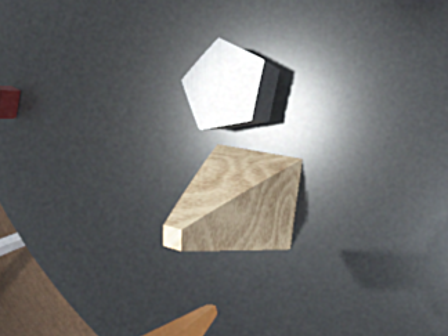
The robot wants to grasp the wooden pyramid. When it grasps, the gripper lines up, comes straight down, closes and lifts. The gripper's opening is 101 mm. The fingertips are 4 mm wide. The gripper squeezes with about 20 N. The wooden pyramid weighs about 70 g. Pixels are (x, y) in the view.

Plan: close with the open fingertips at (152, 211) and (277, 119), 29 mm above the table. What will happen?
It slips out as the fingers close.
